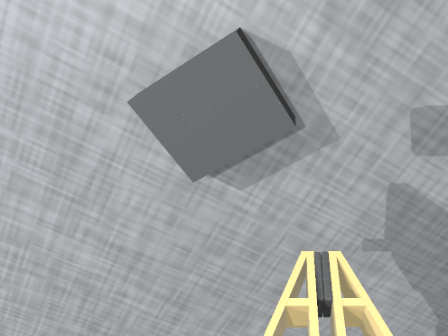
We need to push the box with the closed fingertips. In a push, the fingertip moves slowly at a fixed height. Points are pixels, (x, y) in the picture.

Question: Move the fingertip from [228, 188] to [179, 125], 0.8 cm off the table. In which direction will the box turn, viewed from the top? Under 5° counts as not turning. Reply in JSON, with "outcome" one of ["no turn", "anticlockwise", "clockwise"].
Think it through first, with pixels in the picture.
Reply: In the picture, it goes mostly up.
The center of mass is at [215, 109].
The push's line passes left of the center of mass.
Pushing up, left of the center of mass, turns it clockwise.
Answer: {"outcome": "clockwise"}
